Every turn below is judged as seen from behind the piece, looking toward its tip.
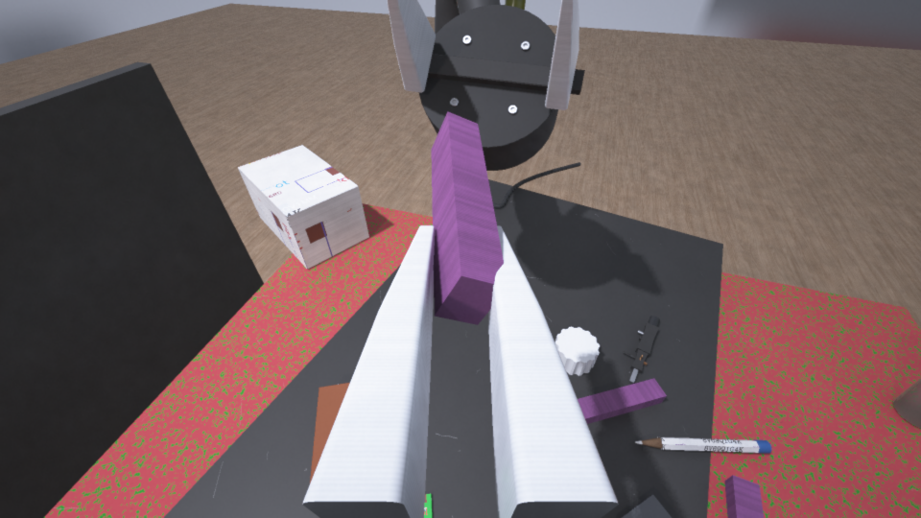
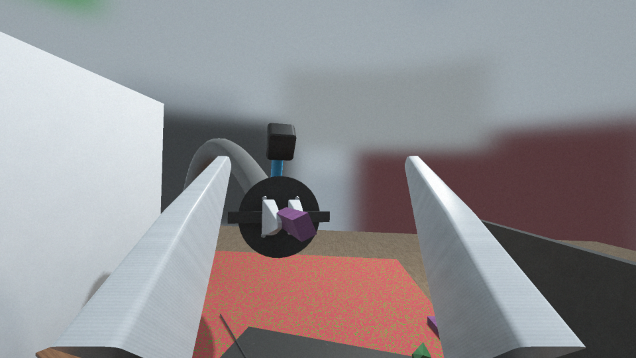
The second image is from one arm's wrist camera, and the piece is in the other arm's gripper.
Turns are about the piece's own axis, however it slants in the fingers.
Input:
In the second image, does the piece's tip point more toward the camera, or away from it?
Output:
Toward
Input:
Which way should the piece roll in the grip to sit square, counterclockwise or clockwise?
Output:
Counterclockwise
